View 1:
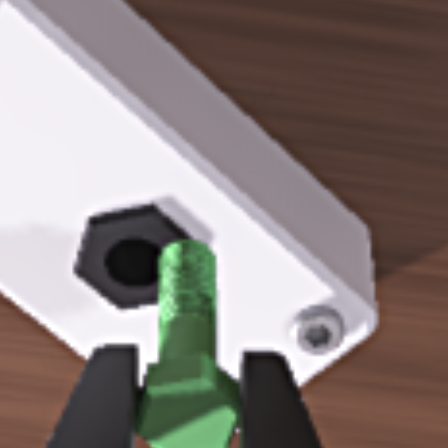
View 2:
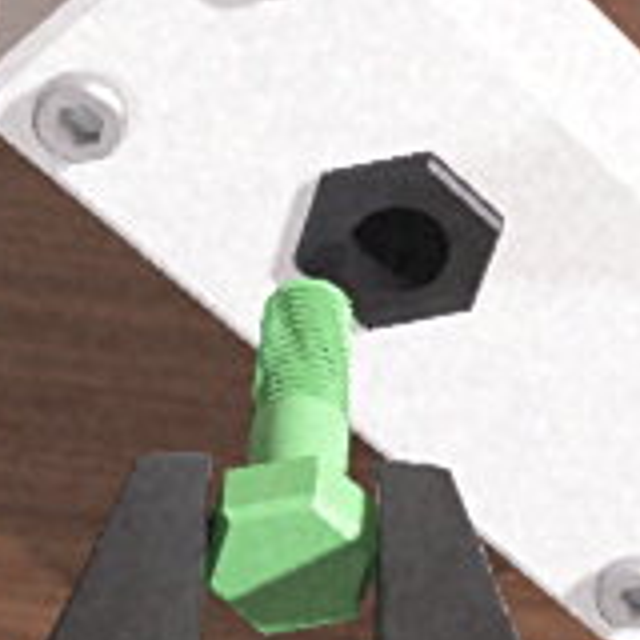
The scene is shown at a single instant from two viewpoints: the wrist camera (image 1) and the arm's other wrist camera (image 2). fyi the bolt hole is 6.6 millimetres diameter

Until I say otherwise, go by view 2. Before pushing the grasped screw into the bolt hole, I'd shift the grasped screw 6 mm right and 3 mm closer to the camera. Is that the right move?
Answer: Yes. It's already straight, so go ahead.
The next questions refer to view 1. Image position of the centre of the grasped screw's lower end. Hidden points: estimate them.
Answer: [189, 260]
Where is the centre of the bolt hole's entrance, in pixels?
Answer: [135, 263]
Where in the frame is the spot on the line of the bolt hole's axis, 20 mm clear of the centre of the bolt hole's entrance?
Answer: [126, 379]
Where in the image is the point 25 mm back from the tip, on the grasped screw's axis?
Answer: [188, 416]
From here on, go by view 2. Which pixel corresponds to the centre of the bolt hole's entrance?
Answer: [398, 250]
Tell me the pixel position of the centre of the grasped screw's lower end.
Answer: [307, 315]
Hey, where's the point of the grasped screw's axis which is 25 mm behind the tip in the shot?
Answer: [290, 559]
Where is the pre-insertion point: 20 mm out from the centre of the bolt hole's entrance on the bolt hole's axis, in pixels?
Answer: [400, 438]
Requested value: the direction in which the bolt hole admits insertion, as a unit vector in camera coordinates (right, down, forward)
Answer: [-0.04, -0.62, 0.79]
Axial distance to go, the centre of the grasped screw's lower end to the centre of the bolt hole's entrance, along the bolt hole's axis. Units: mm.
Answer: 3 mm
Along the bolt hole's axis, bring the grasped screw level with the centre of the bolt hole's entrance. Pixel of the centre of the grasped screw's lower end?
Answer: [308, 285]
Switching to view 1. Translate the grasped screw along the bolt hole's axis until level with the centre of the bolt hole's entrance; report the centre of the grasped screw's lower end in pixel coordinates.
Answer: [189, 242]
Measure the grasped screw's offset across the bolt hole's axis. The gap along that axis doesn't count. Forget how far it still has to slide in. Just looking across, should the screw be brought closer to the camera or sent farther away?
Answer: farther away
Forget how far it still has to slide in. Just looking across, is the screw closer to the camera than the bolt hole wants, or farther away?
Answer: closer
